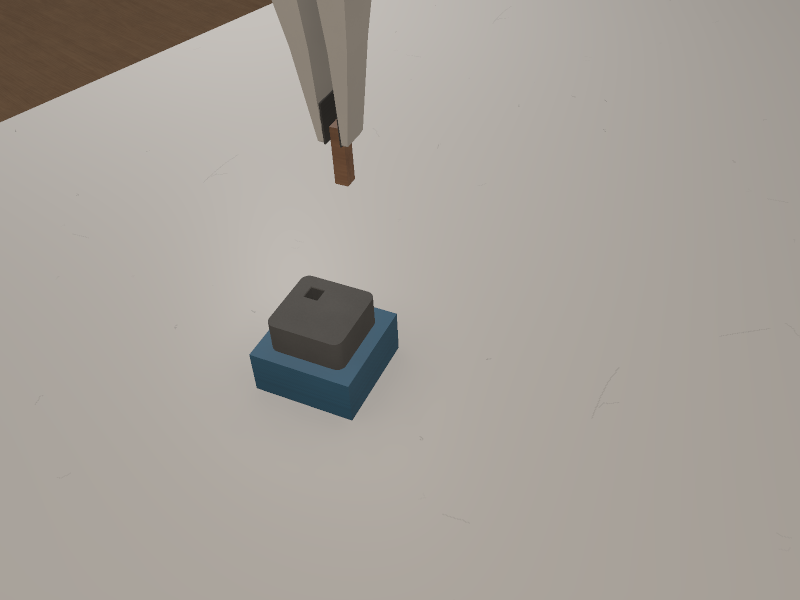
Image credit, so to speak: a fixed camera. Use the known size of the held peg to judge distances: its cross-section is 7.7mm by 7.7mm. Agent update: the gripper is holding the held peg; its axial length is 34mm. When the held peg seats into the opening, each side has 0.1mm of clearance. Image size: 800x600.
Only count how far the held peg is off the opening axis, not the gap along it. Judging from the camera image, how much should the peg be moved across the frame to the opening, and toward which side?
23 mm toward the left
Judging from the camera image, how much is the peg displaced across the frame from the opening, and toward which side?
23 mm toward the right
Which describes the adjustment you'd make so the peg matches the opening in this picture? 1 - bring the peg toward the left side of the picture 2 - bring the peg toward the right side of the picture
1
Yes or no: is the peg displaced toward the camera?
No
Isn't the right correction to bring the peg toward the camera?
Yes
